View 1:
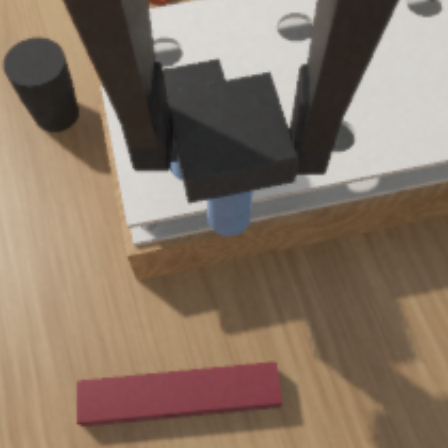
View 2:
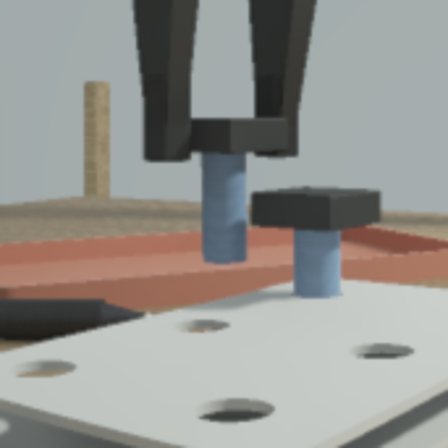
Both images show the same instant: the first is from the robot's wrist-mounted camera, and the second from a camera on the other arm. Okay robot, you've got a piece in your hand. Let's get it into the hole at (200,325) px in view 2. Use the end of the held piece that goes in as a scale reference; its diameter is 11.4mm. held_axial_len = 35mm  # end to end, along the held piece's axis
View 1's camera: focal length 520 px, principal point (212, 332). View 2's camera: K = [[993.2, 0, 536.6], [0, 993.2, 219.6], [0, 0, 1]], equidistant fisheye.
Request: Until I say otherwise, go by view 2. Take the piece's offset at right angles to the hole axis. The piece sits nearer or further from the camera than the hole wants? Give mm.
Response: Further, 44.3 mm.

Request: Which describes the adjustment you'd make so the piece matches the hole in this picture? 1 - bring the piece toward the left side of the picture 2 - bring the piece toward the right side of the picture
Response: 1
